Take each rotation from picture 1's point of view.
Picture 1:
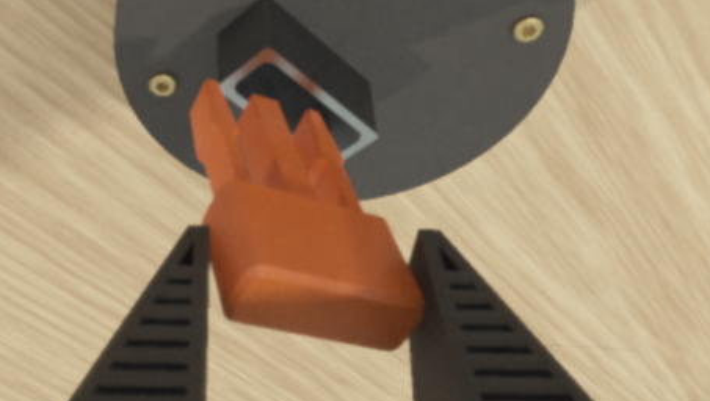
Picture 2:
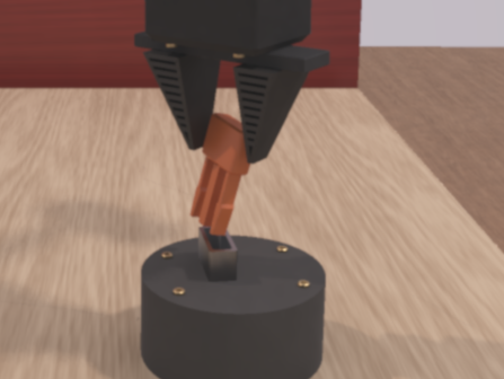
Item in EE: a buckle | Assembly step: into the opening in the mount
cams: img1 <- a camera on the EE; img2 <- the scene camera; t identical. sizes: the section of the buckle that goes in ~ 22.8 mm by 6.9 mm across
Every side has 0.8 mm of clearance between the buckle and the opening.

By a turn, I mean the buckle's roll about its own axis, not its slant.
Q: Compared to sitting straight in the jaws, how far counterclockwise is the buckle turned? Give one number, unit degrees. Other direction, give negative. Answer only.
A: -23
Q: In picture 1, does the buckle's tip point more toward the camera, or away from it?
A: Away
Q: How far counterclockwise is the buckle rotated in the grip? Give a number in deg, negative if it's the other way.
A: -23
